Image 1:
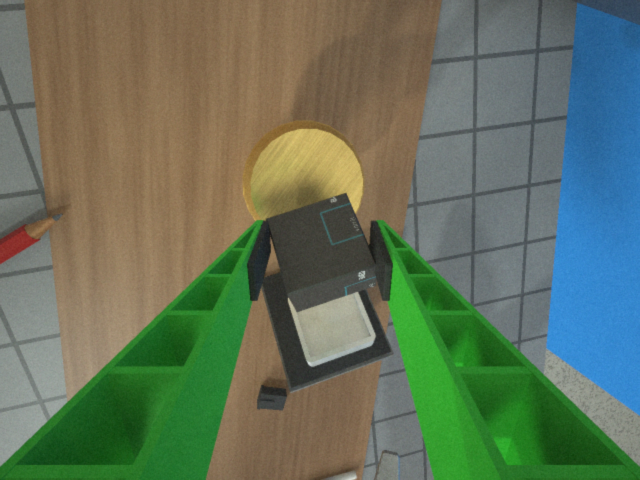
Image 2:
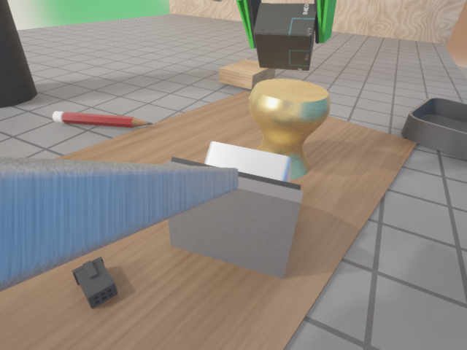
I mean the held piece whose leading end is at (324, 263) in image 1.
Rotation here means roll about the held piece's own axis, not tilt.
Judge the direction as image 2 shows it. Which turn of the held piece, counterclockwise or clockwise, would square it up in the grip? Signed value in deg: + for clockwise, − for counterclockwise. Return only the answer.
-18
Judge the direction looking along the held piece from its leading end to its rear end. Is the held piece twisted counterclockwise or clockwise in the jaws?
clockwise
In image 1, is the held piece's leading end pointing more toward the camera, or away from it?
away
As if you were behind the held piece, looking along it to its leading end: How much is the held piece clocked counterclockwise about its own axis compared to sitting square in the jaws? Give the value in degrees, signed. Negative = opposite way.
18
